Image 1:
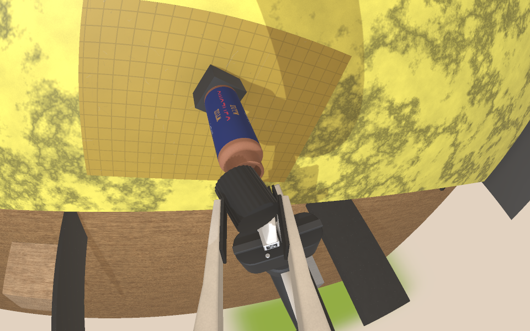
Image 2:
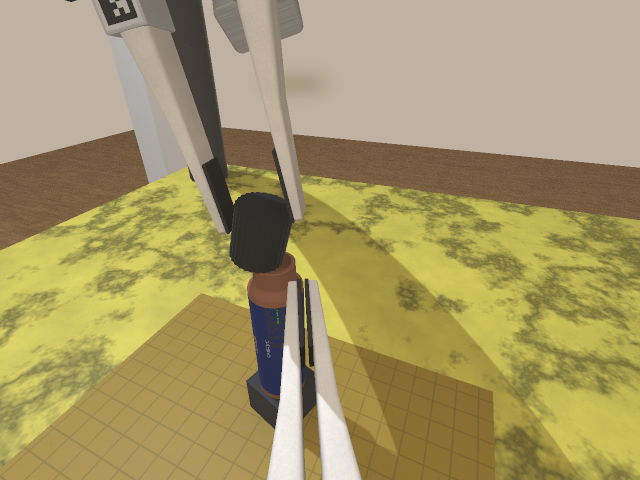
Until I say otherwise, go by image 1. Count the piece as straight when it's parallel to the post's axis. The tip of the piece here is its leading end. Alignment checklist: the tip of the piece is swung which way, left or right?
left

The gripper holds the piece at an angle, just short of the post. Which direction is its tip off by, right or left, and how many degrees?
Left, 13 degrees

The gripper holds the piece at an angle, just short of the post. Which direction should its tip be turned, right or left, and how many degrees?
Right, 13 degrees

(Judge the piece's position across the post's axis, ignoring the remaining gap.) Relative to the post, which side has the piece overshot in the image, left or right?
Left

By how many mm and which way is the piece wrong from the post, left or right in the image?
8.5 mm left

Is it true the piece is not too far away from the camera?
Yes

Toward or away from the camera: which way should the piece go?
Away from the camera

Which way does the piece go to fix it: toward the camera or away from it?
Away from the camera, 1.8 mm.

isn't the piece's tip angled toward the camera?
yes
